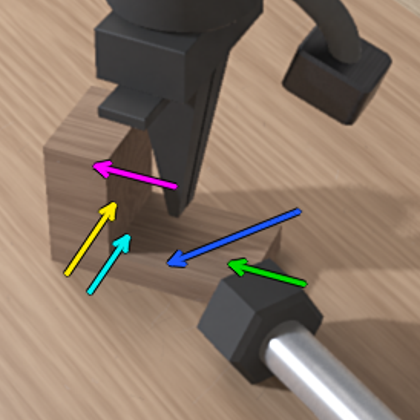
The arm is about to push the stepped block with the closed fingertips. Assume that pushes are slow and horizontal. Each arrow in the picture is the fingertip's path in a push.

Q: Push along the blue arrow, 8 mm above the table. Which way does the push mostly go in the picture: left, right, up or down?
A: left

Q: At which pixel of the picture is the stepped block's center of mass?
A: [130, 203]

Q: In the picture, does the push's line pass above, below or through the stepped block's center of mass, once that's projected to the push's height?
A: Below it

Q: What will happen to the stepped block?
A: It slides, and turns clockwise by about 50° (seen from above).
